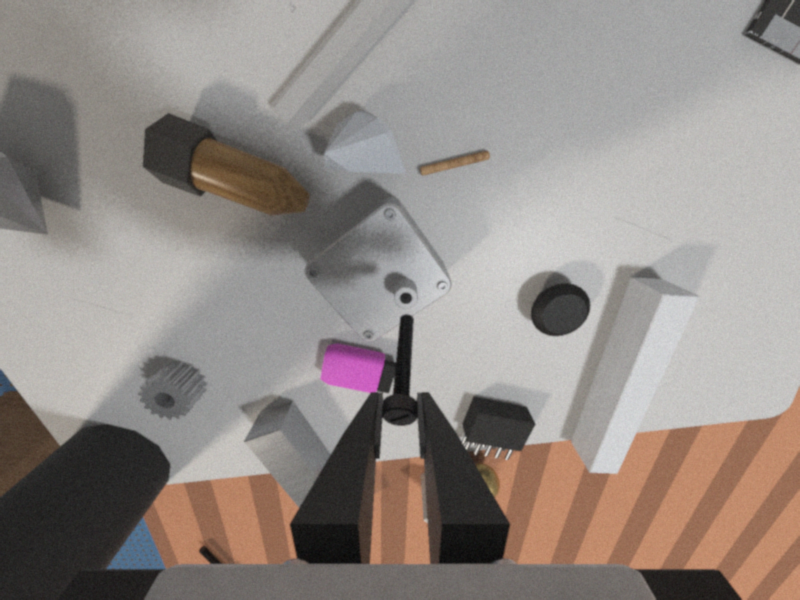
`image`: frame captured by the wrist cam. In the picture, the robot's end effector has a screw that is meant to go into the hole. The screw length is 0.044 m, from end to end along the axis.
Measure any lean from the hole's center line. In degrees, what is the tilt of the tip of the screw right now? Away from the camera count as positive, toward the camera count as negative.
-18°
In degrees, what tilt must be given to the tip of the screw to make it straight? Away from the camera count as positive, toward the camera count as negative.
+18°
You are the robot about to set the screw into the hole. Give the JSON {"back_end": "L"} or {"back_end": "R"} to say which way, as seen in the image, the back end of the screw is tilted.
{"back_end": "L"}
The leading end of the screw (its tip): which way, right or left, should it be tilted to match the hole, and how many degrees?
Left, 5°
